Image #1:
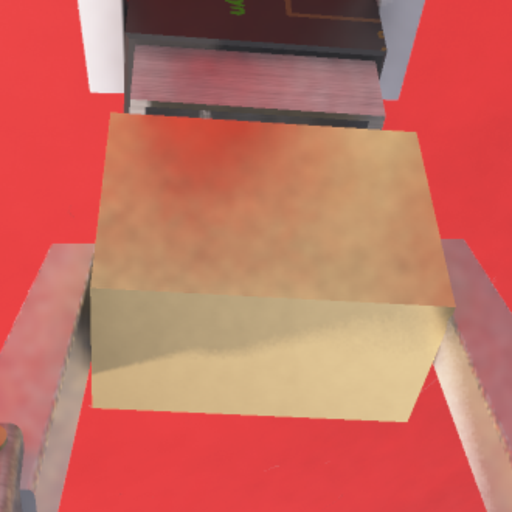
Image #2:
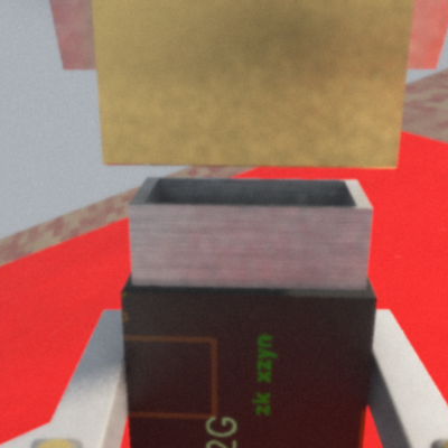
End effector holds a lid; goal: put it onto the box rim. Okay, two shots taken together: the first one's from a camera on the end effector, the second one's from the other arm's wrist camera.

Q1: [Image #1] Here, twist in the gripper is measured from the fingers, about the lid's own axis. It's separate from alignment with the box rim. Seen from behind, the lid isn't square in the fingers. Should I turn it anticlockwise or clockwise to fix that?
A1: anticlockwise
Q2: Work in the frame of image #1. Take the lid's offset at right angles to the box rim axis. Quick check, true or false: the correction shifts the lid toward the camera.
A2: False
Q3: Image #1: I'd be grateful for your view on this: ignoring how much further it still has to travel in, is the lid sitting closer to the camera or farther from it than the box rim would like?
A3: closer
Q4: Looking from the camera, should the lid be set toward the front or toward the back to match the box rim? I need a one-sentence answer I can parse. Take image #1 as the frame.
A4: It should be set toward the back.
